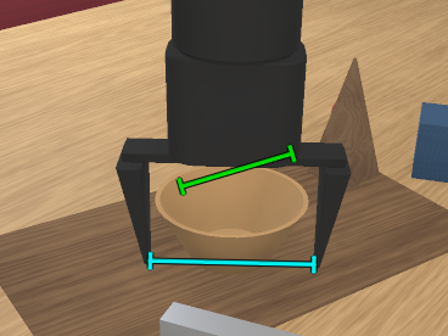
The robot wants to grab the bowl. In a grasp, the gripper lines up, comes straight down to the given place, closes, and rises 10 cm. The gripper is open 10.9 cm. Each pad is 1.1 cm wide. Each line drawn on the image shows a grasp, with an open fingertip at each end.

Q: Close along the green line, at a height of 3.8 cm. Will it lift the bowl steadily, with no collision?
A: No
